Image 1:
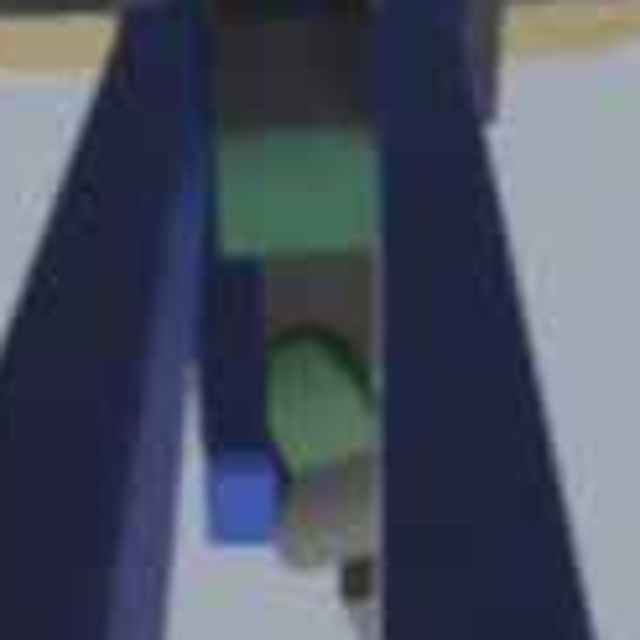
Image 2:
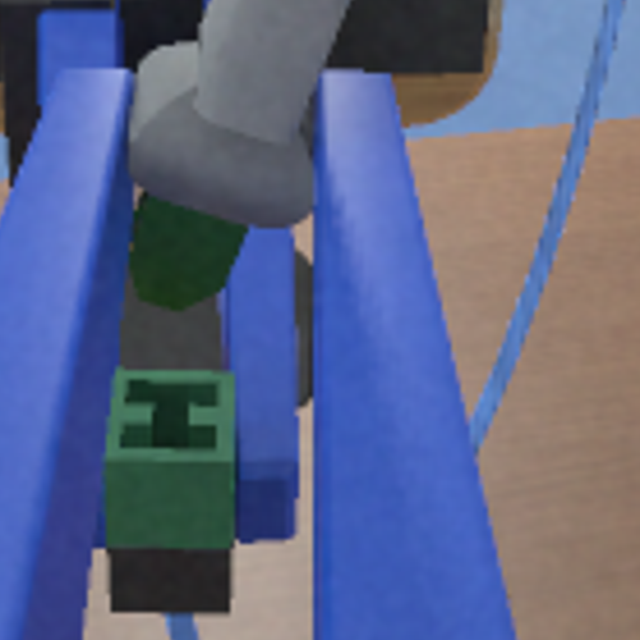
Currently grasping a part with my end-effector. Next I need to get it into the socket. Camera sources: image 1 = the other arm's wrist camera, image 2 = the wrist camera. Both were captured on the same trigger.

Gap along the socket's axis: 20.5 mm
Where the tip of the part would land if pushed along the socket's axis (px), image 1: [288, 167]
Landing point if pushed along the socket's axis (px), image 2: [163, 449]
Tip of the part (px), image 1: [293, 335]
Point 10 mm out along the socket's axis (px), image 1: [297, 288]
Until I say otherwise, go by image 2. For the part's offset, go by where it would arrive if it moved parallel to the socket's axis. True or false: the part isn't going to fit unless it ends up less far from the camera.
False
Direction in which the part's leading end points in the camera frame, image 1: [-0.34, -0.84, -0.42]
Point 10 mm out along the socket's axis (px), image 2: [168, 342]
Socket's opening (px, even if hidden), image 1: [295, 202]
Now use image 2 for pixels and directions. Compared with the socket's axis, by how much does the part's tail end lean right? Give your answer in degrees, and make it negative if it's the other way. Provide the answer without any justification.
20
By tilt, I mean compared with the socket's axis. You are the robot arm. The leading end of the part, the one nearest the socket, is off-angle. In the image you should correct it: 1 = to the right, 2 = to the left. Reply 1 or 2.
1
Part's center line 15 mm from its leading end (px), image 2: [213, 159]
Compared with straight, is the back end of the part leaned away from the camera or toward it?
Away from the camera
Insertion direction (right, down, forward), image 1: [0.00, -0.80, -0.60]
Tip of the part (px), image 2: [159, 295]
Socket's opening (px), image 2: [170, 414]
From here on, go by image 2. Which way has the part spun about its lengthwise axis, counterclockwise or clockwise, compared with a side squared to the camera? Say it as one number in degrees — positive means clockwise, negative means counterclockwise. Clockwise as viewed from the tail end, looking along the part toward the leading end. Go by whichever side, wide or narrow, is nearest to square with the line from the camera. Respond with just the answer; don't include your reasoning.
-8
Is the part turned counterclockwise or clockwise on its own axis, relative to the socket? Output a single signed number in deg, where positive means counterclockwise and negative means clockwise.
0
